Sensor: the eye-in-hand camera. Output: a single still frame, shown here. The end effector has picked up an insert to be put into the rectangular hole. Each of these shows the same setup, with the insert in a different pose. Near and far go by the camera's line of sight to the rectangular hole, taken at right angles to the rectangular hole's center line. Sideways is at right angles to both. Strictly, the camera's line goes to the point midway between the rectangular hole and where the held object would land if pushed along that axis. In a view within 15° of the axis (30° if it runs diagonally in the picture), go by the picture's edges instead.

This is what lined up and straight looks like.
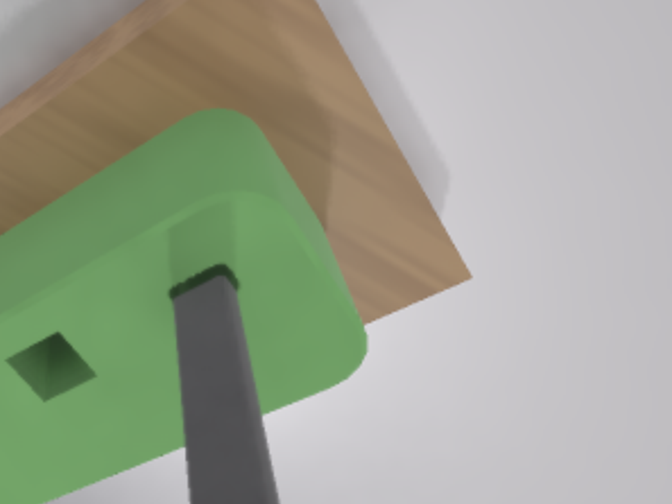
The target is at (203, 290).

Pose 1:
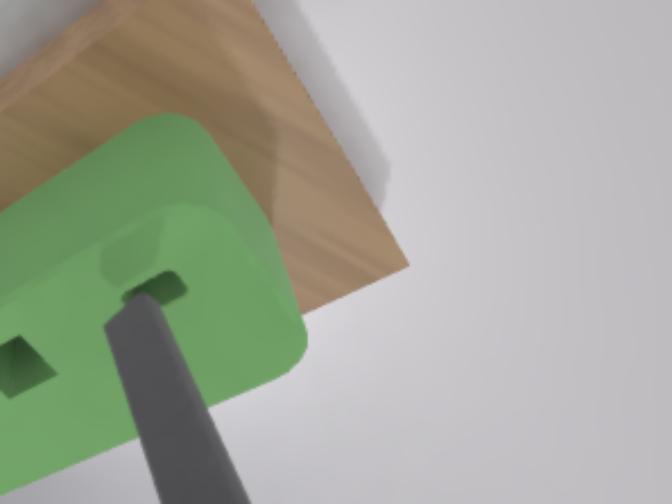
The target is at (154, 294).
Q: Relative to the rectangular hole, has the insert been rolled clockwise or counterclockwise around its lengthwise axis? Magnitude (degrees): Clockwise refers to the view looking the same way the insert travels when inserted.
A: counterclockwise, 9 degrees
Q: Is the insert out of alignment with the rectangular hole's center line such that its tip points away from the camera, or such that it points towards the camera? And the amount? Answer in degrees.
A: away, 5 degrees
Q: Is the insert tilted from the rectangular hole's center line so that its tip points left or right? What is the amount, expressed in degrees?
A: left, 10 degrees
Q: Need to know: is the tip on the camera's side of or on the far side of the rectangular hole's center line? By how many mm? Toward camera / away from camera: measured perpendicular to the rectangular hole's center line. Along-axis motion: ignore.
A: camera's side, 1.7 mm
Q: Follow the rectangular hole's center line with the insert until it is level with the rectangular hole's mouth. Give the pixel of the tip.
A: (129, 289)

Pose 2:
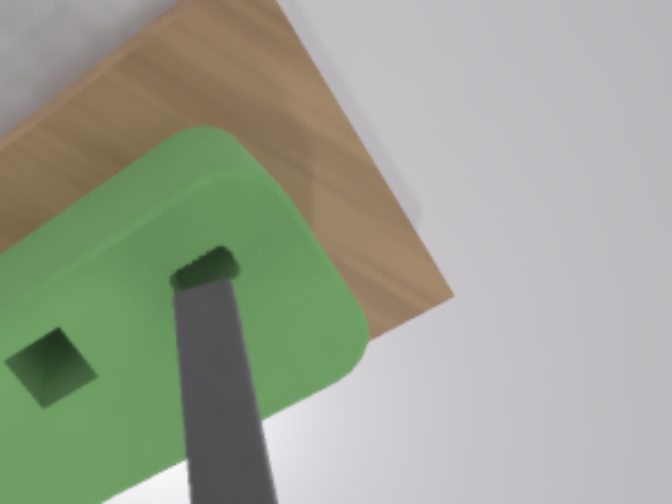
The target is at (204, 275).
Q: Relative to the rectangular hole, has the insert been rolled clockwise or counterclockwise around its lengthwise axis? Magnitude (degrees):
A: clockwise, 14 degrees
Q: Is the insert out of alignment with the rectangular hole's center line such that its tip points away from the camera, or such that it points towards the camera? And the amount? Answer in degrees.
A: towards, 9 degrees
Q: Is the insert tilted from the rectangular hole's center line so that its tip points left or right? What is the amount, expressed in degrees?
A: right, 7 degrees
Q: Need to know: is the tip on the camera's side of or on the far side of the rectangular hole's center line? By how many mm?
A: far side, 2.3 mm
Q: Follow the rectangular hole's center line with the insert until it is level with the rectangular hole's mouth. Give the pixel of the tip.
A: (201, 289)

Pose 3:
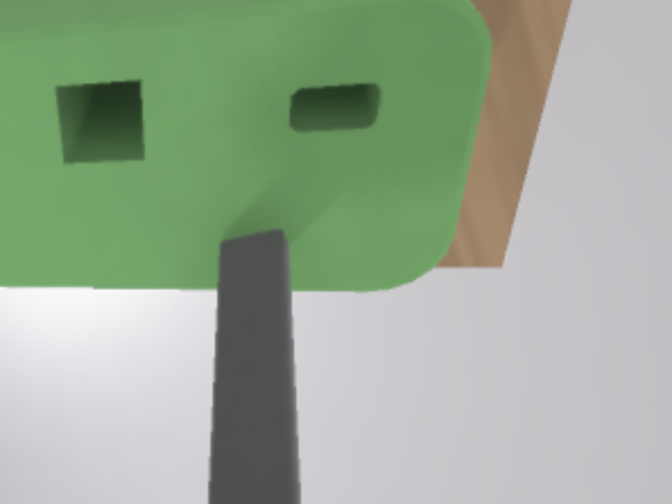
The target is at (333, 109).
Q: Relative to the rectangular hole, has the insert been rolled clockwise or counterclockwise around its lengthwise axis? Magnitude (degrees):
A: counterclockwise, 16 degrees
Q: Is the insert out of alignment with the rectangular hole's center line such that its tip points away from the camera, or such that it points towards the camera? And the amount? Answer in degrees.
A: towards, 9 degrees
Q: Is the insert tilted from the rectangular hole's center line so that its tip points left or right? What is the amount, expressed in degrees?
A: right, 1 degree
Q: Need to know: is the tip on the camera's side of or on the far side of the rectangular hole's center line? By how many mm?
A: far side, 20.4 mm
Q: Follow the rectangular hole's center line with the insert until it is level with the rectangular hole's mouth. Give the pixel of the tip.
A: (253, 242)

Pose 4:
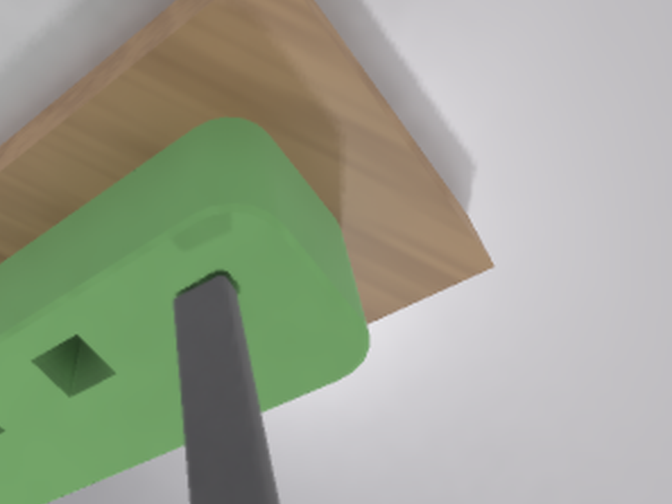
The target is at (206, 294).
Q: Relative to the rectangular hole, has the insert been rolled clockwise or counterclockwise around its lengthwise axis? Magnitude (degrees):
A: clockwise, 5 degrees
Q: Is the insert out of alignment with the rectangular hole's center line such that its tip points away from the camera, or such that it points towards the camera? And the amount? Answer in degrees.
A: away, 2 degrees
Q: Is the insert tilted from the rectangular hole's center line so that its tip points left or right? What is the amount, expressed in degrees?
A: left, 4 degrees
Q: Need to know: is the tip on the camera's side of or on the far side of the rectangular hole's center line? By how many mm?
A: camera's side, 6.9 mm
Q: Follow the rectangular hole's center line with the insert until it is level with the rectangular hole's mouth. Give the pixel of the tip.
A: (204, 263)

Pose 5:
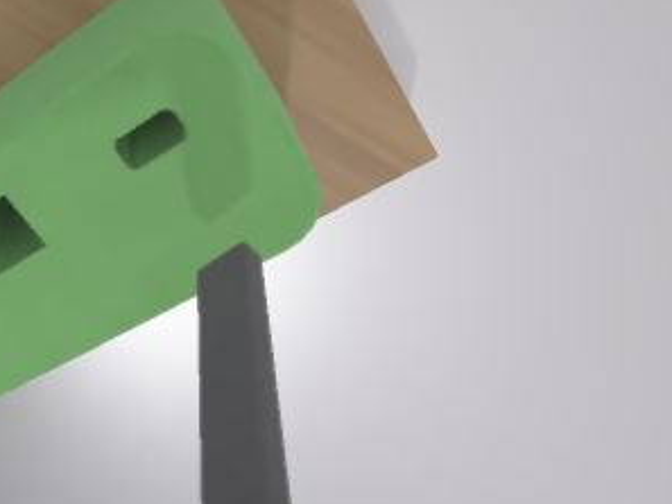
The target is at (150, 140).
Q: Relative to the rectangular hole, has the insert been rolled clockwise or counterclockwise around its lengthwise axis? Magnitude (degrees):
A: counterclockwise, 10 degrees
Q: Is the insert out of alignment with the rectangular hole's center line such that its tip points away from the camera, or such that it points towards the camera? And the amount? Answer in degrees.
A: towards, 6 degrees
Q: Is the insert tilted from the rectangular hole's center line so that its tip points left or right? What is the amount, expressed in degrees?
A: right, 4 degrees
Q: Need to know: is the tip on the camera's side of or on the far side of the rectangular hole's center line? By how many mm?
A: far side, 19.6 mm
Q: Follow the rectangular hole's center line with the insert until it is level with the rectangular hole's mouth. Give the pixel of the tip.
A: (222, 232)

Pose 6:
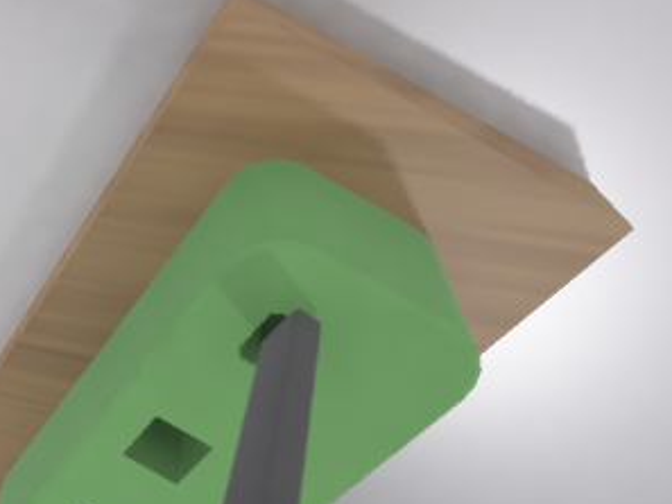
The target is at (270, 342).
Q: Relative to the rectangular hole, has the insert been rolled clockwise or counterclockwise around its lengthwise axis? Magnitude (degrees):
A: clockwise, 2 degrees
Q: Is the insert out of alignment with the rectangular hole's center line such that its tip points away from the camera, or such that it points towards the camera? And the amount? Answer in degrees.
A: away, 5 degrees
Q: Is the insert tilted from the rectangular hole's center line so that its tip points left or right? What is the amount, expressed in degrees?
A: right, 7 degrees
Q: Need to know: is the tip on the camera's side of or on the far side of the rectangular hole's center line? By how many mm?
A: camera's side, 2.6 mm
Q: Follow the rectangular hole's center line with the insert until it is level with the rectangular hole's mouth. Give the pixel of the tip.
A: (290, 328)
